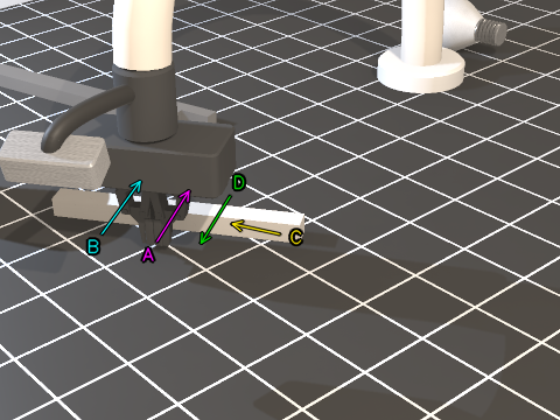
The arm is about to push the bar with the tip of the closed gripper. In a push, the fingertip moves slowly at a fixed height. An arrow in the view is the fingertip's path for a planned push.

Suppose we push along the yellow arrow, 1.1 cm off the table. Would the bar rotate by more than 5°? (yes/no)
no
